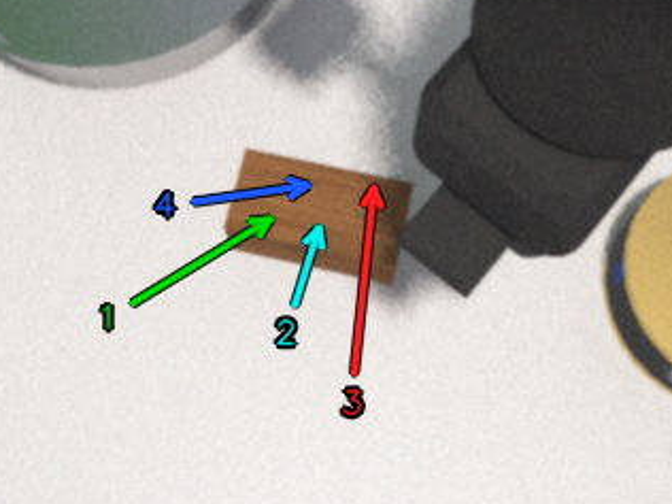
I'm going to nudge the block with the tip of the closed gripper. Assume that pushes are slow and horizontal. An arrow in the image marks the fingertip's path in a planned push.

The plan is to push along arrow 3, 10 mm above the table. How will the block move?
It slides, and turns counterclockwise by about 60° (seen from above).
